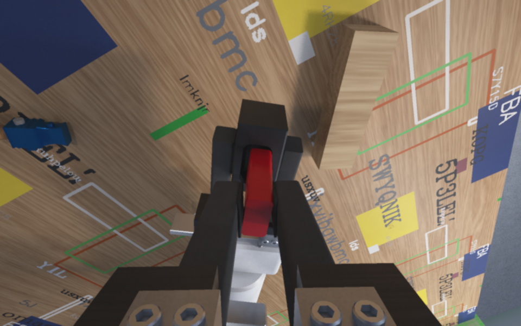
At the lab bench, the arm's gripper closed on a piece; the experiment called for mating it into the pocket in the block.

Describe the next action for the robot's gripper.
Move the piece 2.0 mm to the left. Then guide it straight in.
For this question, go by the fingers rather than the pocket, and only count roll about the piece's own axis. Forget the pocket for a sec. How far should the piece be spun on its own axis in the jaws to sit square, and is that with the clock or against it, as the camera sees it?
8 degrees against the clock
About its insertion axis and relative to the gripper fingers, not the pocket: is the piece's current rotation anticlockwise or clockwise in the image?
clockwise
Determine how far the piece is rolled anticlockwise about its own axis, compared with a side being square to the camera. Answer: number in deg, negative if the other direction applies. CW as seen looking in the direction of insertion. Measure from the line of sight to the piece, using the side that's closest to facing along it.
-7
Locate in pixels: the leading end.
x=258, y=166
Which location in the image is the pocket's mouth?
x=255, y=165
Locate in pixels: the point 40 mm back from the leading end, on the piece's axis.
x=256, y=213
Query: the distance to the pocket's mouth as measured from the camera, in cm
16.3 cm
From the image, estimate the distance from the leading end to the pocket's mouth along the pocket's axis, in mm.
0.2 mm
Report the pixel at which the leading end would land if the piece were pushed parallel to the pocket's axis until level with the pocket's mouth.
x=258, y=165
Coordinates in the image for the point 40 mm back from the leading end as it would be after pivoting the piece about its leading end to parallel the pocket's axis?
x=256, y=213
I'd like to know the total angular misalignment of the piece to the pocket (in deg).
0°
